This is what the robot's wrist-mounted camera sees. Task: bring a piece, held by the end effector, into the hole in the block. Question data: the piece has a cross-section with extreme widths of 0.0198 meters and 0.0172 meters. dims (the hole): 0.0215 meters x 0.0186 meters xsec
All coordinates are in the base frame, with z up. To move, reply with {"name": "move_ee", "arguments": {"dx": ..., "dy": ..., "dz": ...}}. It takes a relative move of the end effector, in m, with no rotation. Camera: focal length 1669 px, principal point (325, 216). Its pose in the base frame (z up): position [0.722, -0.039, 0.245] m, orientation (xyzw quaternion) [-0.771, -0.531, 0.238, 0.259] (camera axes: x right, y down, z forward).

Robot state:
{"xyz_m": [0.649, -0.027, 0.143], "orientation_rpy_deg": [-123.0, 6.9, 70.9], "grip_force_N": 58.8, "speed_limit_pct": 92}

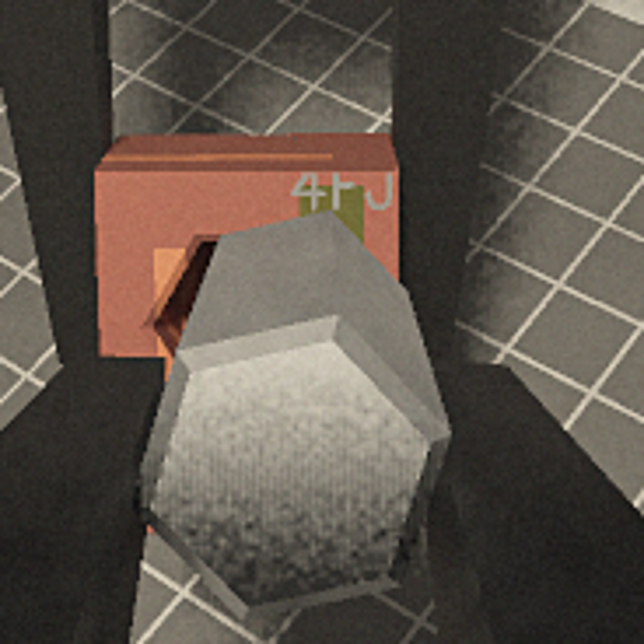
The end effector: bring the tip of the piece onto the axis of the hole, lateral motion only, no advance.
{"name": "move_ee", "arguments": {"dx": 0.004, "dy": -0.007, "dz": -0.007}}
